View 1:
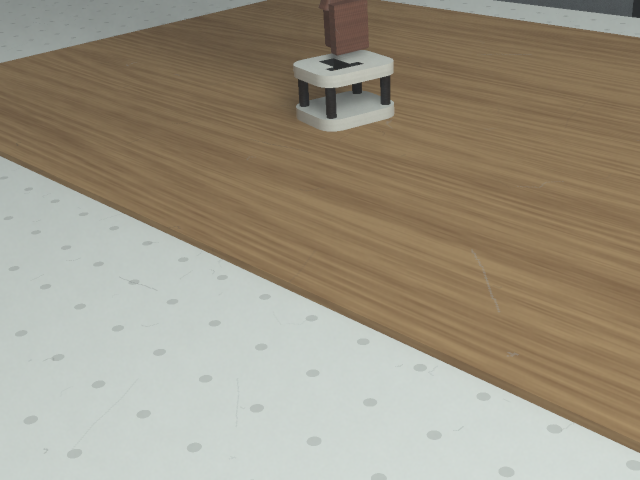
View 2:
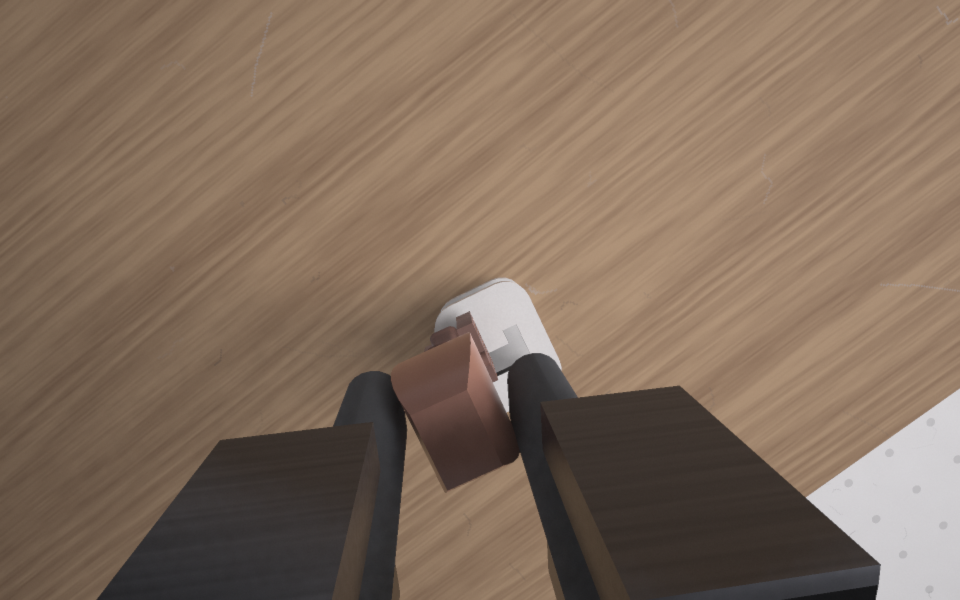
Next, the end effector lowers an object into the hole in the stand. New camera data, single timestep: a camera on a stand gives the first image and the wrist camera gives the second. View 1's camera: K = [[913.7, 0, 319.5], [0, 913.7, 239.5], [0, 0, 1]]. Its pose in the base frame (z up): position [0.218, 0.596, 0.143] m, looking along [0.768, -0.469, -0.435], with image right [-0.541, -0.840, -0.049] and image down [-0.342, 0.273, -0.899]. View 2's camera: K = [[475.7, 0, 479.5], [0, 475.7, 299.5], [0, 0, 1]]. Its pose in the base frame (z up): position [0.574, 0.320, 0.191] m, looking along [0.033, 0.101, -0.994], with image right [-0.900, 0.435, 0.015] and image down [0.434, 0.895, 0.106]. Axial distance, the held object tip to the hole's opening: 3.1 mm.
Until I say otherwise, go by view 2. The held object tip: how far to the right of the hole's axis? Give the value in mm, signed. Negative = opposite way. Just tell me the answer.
-16.5
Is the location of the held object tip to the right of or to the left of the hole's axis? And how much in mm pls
16.5 mm left
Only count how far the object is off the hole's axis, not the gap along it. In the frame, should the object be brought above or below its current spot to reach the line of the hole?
Below
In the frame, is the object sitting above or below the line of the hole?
Above
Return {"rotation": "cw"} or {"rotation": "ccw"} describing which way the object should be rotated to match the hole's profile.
{"rotation": "ccw"}
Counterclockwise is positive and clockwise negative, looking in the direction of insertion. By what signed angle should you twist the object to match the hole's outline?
+2°
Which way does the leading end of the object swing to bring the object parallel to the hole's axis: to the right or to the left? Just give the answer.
Right
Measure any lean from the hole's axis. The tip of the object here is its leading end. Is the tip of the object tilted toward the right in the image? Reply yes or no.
no
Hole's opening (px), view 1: [336, 63]
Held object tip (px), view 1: [342, 48]
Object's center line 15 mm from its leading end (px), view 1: [341, 18]
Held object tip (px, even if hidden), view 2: [455, 346]
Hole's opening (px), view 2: [503, 359]
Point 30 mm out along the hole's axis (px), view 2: [509, 384]
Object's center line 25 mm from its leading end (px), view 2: [456, 365]
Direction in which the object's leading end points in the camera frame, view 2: [-0.05, -0.12, 0.99]
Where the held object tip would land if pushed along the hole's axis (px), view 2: [456, 344]
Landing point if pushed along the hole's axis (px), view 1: [342, 54]
